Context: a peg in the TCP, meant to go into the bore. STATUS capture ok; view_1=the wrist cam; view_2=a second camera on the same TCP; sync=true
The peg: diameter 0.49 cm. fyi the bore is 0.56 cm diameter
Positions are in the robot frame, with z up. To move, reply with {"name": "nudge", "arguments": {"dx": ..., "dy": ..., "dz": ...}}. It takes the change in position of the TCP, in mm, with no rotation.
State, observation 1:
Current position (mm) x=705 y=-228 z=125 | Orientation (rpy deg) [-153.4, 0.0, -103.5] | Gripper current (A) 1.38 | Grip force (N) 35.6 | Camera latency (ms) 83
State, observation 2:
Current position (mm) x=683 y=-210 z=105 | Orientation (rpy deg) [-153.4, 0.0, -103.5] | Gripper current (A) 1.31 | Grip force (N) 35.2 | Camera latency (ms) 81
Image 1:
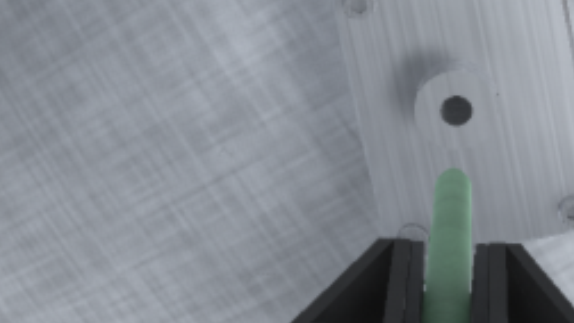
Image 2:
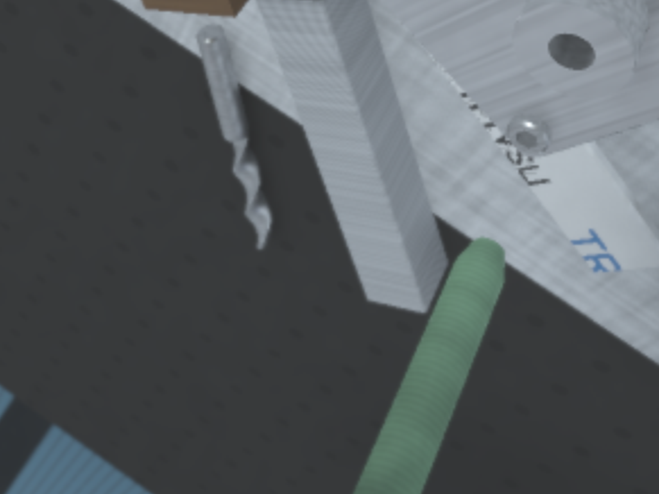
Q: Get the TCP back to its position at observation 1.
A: {"name": "nudge", "arguments": {"dx": 22, "dy": -18, "dz": 20}}
